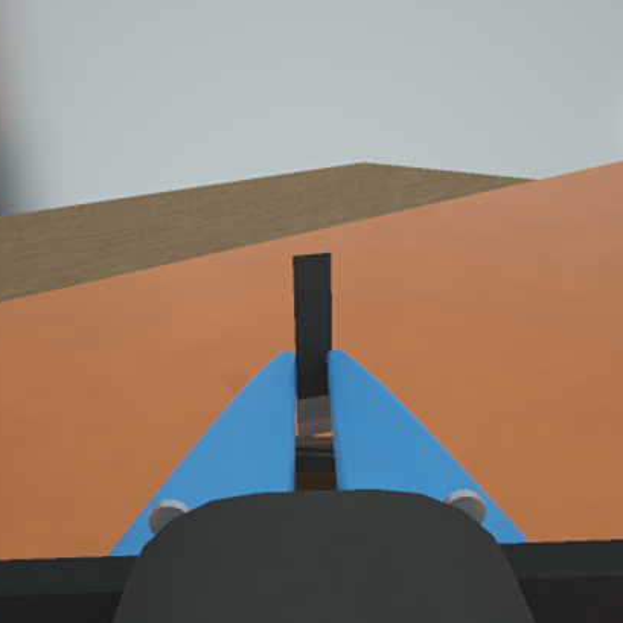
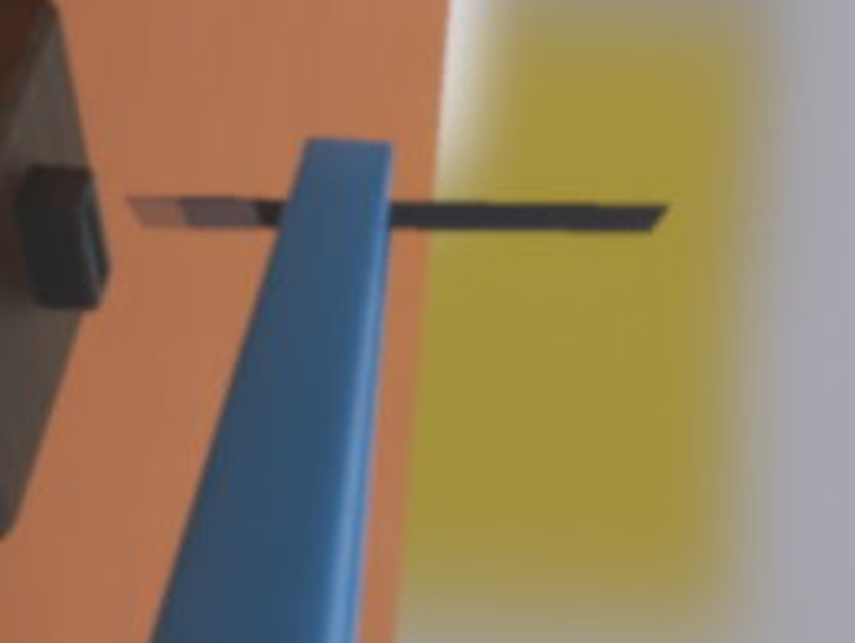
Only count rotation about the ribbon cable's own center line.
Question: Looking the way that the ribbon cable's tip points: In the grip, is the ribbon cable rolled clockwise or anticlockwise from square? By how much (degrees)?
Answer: Anticlockwise, 19°
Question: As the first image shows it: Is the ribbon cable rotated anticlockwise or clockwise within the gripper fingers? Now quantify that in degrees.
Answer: Anticlockwise, 19°
